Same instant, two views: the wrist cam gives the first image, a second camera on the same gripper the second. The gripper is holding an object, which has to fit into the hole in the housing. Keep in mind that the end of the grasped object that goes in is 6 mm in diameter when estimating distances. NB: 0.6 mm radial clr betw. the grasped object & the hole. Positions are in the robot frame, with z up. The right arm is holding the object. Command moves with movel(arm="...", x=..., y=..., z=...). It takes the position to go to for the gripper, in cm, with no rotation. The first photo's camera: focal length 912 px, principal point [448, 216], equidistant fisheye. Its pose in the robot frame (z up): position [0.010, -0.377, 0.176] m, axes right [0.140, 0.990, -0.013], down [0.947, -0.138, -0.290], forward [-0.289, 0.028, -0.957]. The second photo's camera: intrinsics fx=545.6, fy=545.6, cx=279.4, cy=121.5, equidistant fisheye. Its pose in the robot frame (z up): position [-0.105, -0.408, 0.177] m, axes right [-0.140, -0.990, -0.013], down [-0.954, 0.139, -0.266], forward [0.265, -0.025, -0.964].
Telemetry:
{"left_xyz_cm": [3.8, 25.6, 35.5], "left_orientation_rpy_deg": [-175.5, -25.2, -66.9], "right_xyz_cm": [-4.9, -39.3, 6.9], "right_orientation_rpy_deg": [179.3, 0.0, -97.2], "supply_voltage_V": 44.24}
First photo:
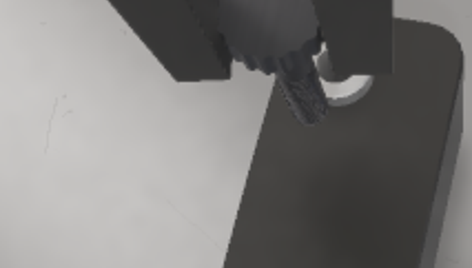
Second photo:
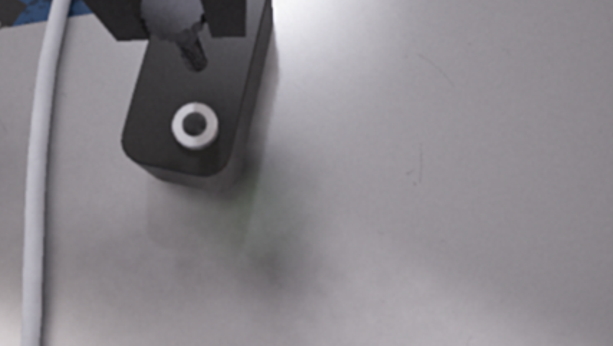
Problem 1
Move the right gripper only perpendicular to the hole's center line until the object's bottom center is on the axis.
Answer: movel(arm="right", x=-6.2, y=-38.9, z=6.9)
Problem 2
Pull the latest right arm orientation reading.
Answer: [179.3, 0.0, -97.2]
